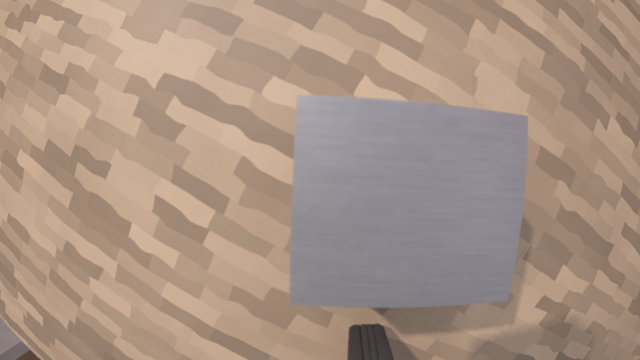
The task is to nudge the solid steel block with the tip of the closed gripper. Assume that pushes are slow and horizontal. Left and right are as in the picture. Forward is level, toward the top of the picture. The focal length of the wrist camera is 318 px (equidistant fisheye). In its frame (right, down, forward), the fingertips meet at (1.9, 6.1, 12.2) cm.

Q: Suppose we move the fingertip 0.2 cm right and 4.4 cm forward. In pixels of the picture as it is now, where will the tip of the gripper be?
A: (376, 226)

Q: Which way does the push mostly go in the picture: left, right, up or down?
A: up

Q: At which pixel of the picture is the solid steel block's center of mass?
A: (392, 194)

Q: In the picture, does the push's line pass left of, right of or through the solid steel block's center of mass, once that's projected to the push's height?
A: Through it

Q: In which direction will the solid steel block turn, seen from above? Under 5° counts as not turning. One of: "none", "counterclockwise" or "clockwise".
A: none
